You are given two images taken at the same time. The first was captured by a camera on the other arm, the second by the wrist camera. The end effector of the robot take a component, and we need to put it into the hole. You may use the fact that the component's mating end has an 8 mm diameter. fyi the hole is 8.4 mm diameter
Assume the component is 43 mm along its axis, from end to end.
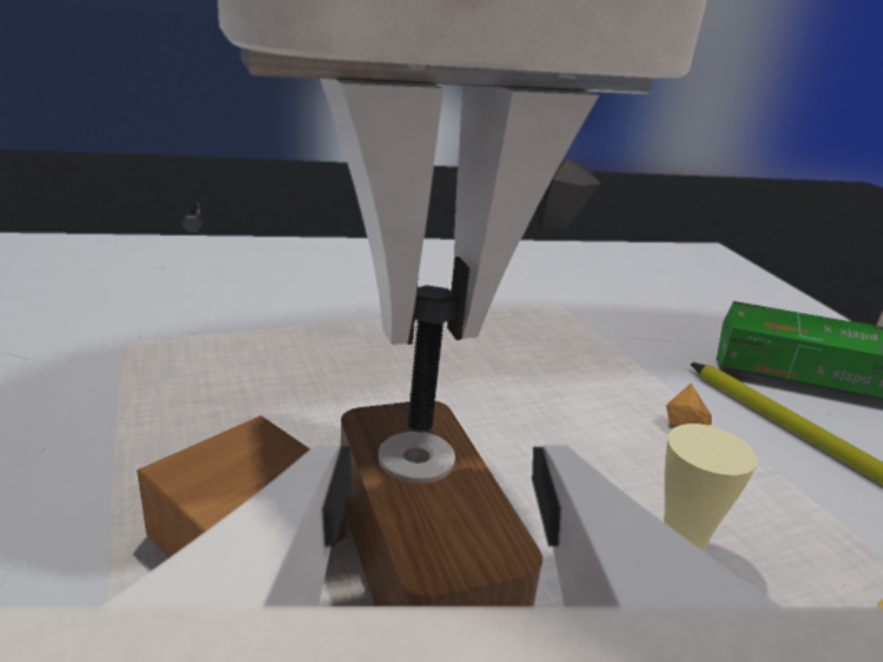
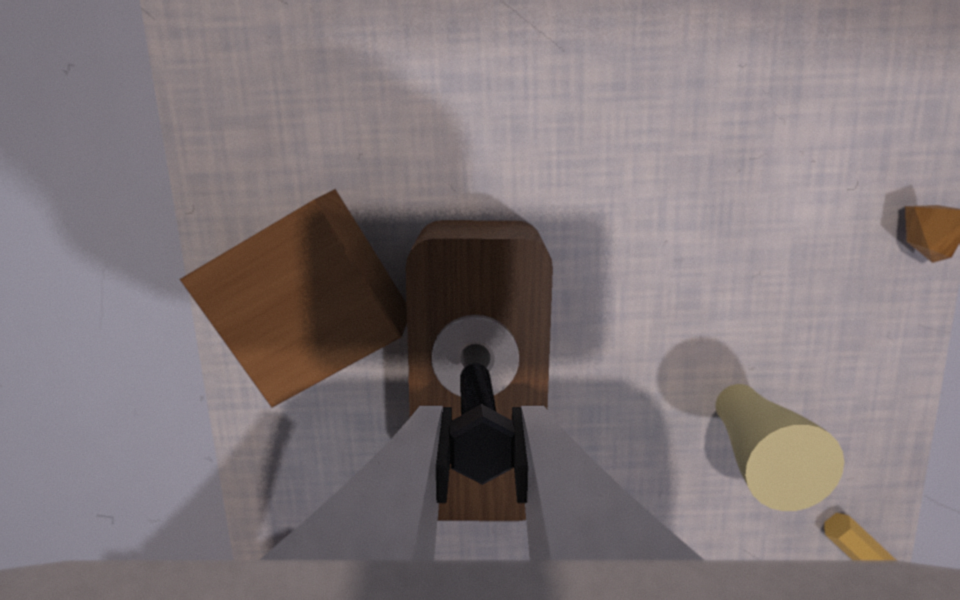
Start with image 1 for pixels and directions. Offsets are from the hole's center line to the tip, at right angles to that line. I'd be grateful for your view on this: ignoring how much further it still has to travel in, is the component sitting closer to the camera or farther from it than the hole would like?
closer

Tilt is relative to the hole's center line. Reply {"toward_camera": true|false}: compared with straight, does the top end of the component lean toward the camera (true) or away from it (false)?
{"toward_camera": false}
